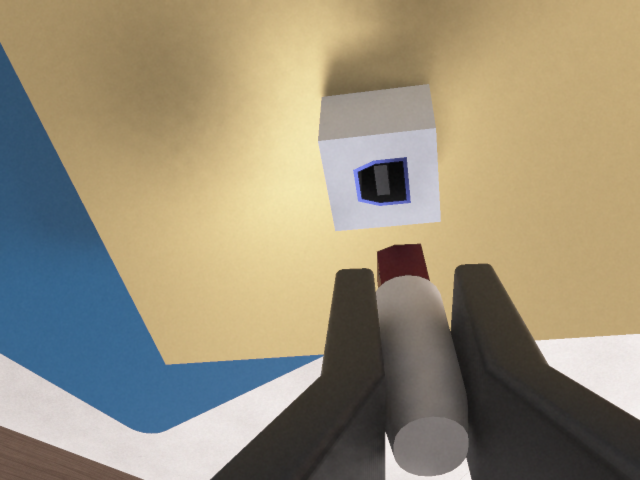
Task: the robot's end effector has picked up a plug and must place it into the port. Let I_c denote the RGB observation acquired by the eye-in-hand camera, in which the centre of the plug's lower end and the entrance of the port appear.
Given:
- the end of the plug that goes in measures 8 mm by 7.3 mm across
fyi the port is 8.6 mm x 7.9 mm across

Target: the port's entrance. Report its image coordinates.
[382, 183]

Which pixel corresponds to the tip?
[398, 263]

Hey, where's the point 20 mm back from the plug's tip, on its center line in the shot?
[411, 340]

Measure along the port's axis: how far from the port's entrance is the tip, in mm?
11.3 mm

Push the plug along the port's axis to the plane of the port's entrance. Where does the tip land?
[395, 220]

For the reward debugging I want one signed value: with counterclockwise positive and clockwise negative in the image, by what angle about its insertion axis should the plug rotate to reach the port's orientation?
6°

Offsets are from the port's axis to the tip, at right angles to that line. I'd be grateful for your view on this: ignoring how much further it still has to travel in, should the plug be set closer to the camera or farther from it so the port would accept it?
closer

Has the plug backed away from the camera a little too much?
Yes

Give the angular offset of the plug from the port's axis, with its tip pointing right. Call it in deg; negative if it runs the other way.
-3

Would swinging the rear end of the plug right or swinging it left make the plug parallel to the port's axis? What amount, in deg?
3° left

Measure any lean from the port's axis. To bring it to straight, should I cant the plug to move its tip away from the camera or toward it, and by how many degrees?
Tip toward the camera, 11°

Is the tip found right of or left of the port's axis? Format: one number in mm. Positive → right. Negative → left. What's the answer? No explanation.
2.1

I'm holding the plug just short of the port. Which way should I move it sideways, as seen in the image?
Left.

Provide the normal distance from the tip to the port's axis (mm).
8.9
